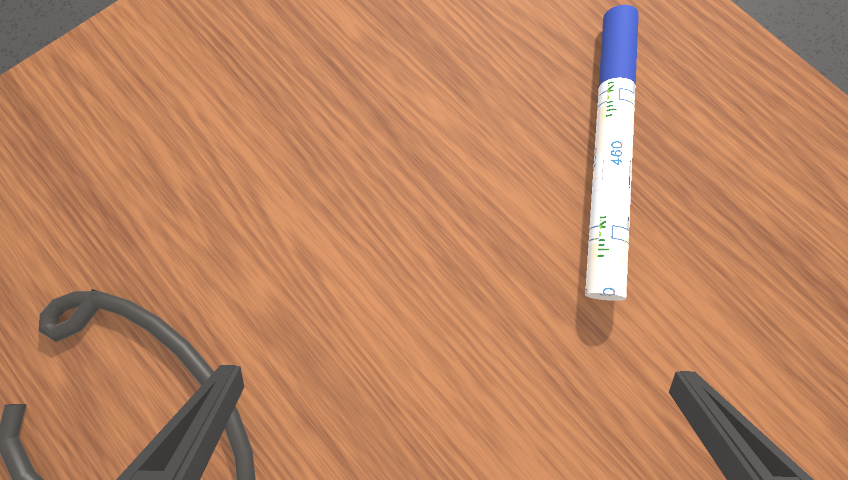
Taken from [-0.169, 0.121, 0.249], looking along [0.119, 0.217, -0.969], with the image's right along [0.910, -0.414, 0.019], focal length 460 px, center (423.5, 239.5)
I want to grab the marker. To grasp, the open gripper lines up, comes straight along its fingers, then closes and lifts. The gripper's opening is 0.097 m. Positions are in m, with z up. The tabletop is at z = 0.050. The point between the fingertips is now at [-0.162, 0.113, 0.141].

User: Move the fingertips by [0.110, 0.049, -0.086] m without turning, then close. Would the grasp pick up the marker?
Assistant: Yes

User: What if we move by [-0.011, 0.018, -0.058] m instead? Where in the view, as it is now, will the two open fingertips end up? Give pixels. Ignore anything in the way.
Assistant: [255, 333] and [530, 337]

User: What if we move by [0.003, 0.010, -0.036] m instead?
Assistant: [285, 335] and [599, 339]

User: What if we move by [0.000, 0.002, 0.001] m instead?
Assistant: [238, 368] and [670, 374]

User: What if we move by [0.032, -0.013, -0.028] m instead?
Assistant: [399, 366] and [734, 370]

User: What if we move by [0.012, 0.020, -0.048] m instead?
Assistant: [309, 298] and [594, 302]

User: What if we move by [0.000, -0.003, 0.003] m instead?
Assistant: [244, 389] and [686, 395]
